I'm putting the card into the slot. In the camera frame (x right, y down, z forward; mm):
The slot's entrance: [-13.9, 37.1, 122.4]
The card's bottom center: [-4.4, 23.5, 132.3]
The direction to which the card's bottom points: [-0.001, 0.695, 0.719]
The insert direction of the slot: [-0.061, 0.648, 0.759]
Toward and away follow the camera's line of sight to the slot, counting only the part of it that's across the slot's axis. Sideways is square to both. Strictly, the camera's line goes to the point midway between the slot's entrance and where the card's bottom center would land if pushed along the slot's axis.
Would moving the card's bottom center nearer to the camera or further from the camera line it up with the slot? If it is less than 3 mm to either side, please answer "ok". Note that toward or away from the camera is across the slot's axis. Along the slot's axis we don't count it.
Nearer

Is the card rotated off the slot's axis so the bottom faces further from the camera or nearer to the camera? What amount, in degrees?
Nearer, 4°

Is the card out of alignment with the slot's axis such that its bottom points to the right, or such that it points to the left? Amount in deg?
Right, 3°

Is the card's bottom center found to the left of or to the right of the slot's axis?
Right
